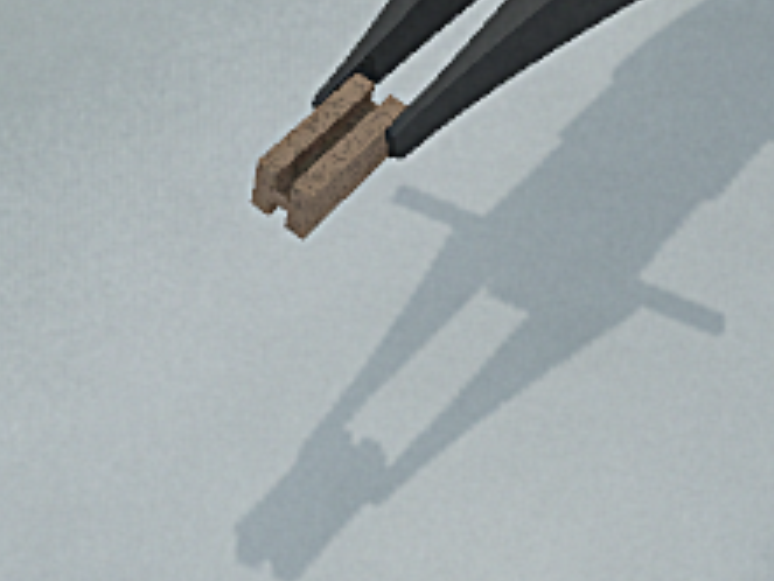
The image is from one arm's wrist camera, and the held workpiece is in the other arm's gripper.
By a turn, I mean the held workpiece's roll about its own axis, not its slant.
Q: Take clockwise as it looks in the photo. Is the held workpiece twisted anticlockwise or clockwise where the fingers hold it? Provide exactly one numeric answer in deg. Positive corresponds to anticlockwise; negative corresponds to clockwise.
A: -17.0
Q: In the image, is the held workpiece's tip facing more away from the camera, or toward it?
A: Toward
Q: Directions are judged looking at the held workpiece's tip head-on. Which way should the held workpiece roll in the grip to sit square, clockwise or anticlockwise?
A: Anticlockwise
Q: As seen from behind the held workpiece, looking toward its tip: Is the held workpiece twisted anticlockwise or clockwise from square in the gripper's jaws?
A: Anticlockwise
